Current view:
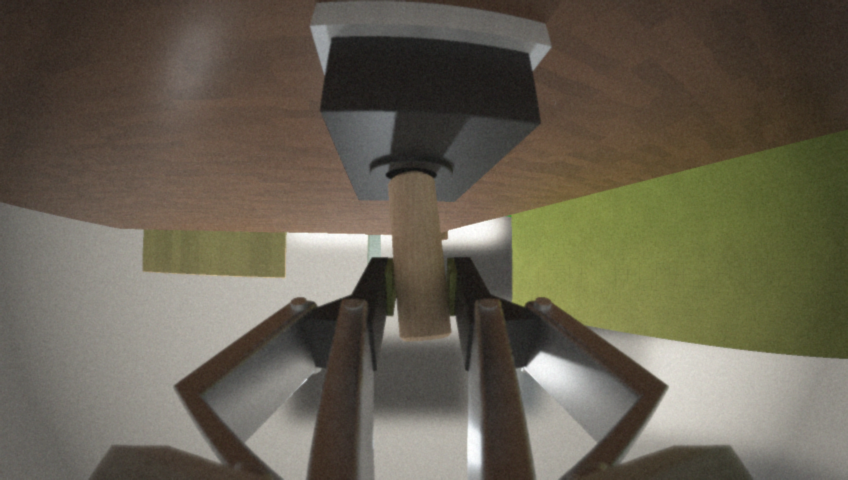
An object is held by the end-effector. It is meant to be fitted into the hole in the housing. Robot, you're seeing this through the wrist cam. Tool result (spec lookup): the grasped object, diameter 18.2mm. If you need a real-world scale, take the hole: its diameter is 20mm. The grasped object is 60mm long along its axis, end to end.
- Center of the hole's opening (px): [411, 175]
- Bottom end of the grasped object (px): [411, 180]
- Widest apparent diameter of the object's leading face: 39 px
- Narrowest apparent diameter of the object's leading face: 17 px
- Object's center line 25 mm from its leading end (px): [416, 242]
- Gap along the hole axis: 1.7 mm
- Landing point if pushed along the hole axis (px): [411, 176]
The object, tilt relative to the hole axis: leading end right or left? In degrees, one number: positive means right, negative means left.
-5
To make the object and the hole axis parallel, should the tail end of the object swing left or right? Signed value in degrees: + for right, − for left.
-5
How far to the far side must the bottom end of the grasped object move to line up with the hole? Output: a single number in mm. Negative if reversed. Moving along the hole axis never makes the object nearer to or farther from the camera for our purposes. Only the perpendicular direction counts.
-1.6
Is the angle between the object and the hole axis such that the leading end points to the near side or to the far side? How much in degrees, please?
11 degrees to the far side
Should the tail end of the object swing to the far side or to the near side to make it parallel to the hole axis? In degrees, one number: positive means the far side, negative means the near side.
11
